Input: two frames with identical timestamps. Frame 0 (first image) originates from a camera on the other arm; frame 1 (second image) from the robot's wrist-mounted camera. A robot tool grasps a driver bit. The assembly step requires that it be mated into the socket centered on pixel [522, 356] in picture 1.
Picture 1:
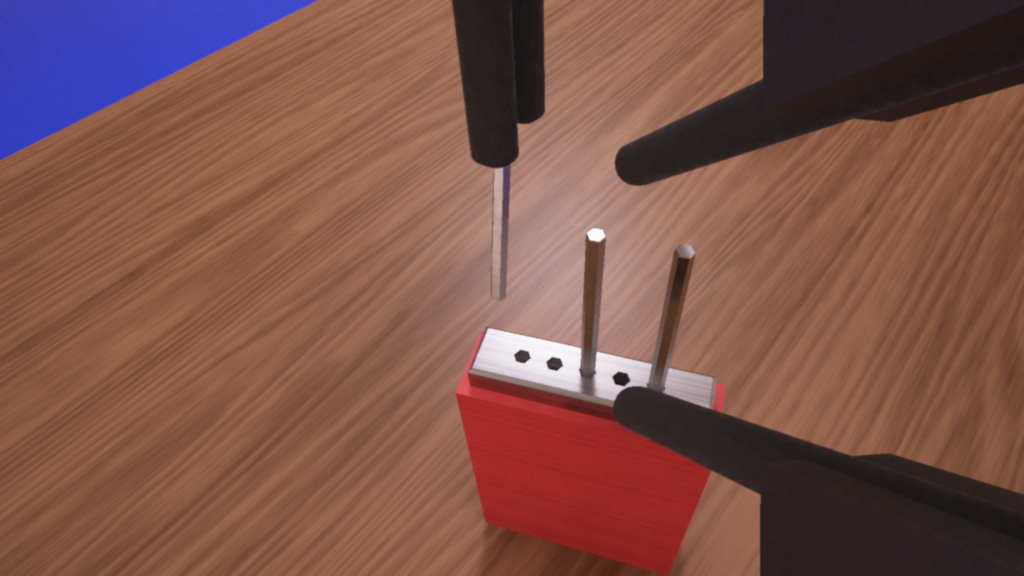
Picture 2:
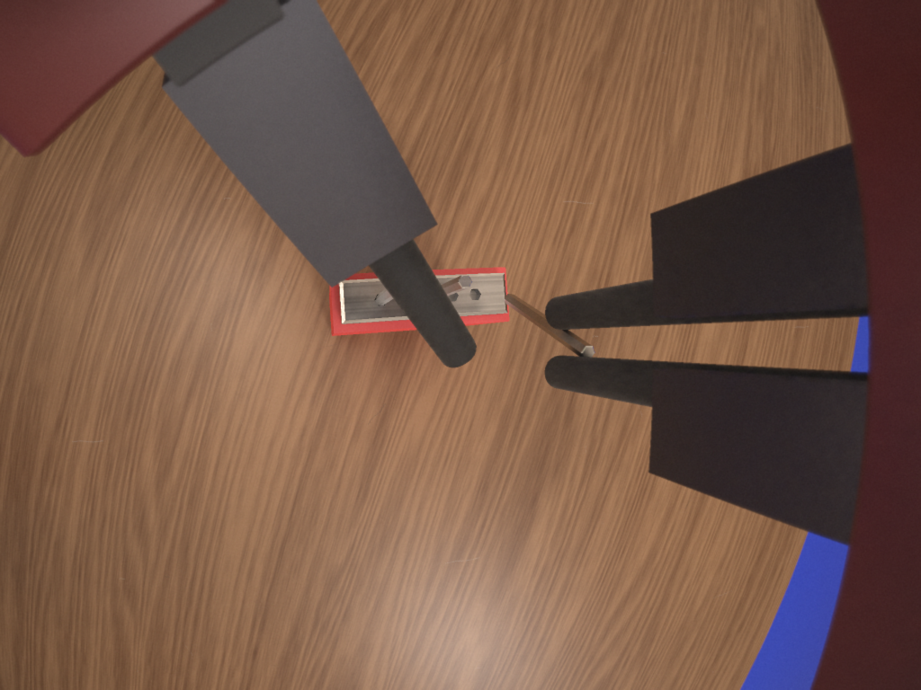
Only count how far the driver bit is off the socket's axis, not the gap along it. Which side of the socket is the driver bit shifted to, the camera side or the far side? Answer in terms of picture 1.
The far side, 7 mm.

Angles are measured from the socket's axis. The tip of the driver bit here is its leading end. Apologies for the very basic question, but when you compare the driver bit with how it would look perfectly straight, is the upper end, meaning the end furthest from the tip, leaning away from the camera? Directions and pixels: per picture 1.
Yes

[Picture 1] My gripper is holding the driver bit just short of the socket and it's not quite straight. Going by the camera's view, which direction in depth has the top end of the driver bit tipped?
Away from the camera

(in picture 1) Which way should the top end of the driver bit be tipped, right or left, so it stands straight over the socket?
It should be tipped left.

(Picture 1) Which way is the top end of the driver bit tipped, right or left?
It's tipped right.

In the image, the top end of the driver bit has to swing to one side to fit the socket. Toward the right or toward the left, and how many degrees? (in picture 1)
Toward the left, 6°

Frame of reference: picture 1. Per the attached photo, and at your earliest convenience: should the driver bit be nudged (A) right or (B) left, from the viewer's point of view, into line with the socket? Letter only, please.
A

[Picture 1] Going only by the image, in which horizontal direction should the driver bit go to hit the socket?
Rightward
